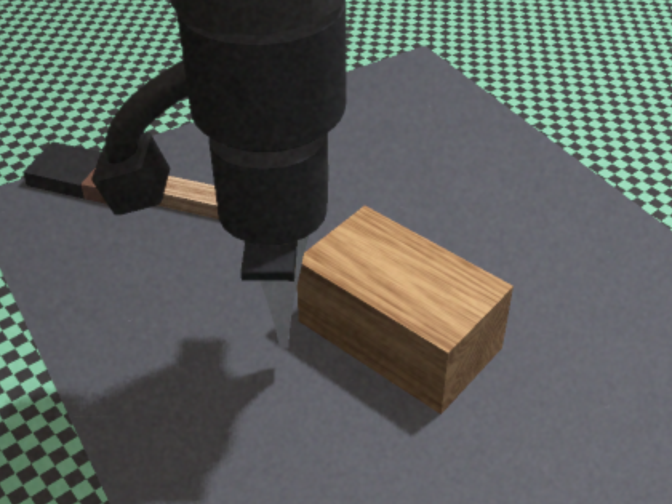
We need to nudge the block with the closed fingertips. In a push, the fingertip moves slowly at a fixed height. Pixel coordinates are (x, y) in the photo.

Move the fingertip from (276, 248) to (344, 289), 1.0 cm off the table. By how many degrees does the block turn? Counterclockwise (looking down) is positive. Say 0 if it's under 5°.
0
